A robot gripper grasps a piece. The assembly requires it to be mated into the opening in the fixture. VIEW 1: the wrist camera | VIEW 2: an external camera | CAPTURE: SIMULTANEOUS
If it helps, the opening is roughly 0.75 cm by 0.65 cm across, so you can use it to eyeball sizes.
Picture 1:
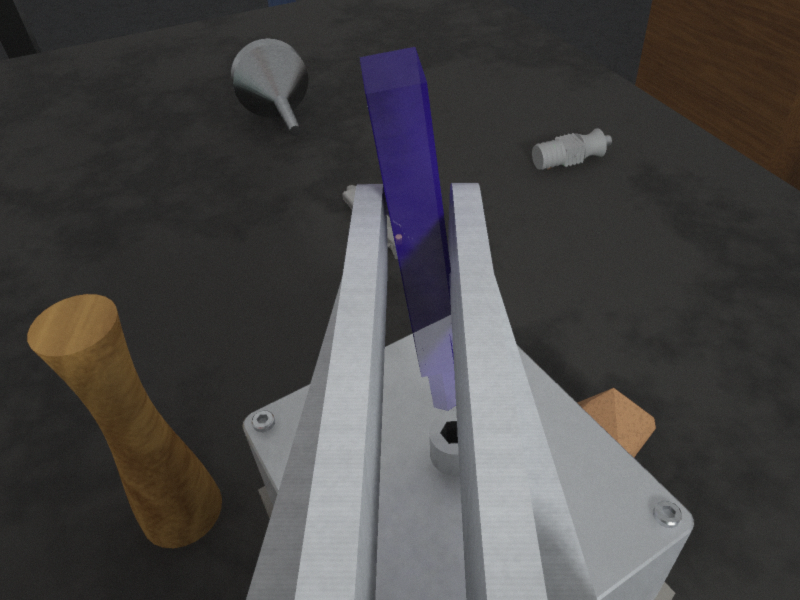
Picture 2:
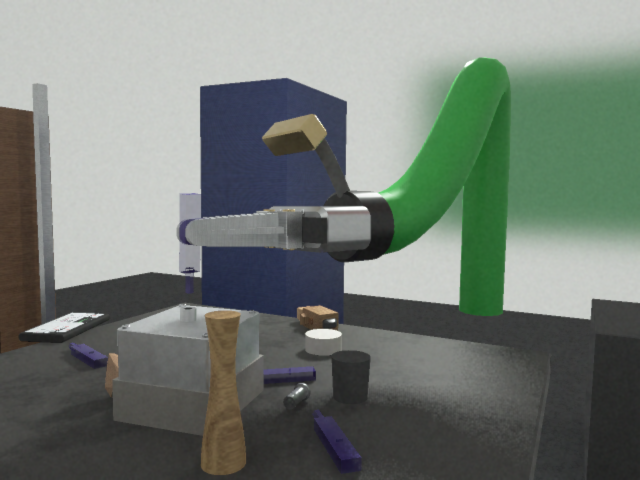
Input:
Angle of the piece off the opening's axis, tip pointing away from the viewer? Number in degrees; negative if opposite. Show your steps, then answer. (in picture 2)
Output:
If it were straight, the piece would be seen about 79° from end-on
It's seen about 74° from end-on
Its back end leans 79 - 74 = 5° toward the viewer, so its tip points away from the viewer
=> 5
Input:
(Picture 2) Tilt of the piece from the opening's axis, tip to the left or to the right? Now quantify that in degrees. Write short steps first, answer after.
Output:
Tip at [189, 292]
50 mm back along its center line: [190, 230]
If it were straight, that would be at [188, 229]
The difference has a component of 1.3 px to the right
At about 1.32 px/mm, that's 1.3 / 1.32 = 1.0 mm
Its back end leans asin(1.0 / 50) = 1° that way, so its tip points to the left
=> 1° left
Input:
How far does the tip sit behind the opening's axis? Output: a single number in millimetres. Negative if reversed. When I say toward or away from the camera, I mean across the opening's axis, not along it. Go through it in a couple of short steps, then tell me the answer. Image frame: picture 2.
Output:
Picture 2: tip at [189, 292], opening at [188, 308]
Picture 1: tip at [445, 399], opening at [455, 432]
Let g be the gap along the axis, d the offset away from picture 2's camera, and s the offset to the right in picture 2
s ≈ 1.2 mm
In picture 2 it looks 12.7 mm out along the axis: 0.98 g + 0.22 d = 12.7
In picture 1 it looks -2.2 mm across the axis (right is positive): 0.92 d - 0.39 s = -2.2
Solving: g = 13.4 mm, d = -1.9 mm
=> -1.9
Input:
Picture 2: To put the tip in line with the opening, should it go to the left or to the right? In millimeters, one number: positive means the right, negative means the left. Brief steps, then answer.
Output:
Tip at [189, 292], opening at [188, 308]
Gap along the axis ≈ 13.5 mm
Pushed straight in, it lands at [189, 308]
Its miss has a component of 1.5 px to the right
Scale that way ≈ 1.29 px/mm
Offset = 1.5 / 1.29 = 1.2 mm
=> -1.2
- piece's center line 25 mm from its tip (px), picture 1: [433, 322]
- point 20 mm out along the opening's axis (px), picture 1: [455, 380]
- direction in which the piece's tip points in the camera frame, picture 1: [0.15, 0.73, 0.67]
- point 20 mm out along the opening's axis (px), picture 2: [187, 283]
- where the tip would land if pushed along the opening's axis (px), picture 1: [446, 433]
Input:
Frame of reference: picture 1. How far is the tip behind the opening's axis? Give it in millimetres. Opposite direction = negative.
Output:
-0.3
